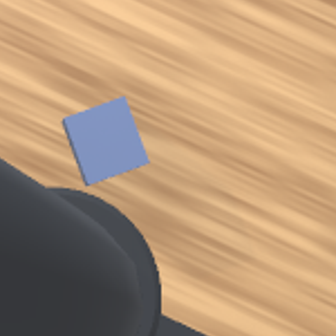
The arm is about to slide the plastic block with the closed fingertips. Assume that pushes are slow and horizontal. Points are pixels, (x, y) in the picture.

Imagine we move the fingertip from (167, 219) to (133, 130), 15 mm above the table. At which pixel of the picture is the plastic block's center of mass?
(104, 141)

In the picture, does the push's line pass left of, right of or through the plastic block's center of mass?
Right of it

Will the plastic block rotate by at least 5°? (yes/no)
yes
